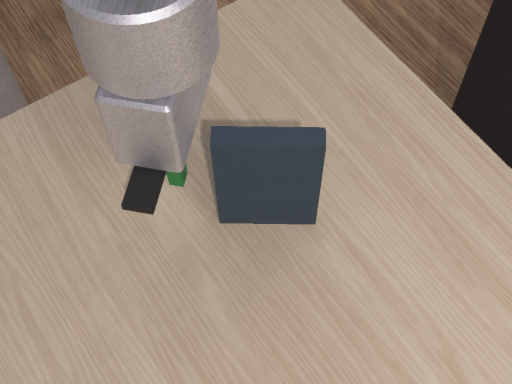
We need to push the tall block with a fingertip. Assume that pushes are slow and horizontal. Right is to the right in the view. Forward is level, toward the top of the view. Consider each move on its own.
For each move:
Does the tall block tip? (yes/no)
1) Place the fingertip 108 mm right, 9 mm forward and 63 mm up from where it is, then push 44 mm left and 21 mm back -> yes
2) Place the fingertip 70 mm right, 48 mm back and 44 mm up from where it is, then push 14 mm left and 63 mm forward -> yes
